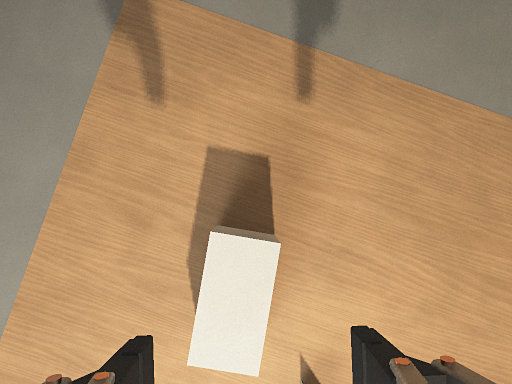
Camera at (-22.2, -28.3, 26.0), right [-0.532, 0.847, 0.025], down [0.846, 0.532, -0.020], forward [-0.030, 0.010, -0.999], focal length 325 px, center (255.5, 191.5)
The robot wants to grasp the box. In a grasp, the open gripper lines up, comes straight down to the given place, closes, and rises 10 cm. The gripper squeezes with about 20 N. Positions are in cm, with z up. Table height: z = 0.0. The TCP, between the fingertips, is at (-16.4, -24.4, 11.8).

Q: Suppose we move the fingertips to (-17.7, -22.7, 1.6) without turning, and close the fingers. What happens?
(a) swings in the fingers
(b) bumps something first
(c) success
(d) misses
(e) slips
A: b

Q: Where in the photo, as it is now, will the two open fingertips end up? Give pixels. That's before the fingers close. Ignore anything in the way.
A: (222, 291) and (335, 286)
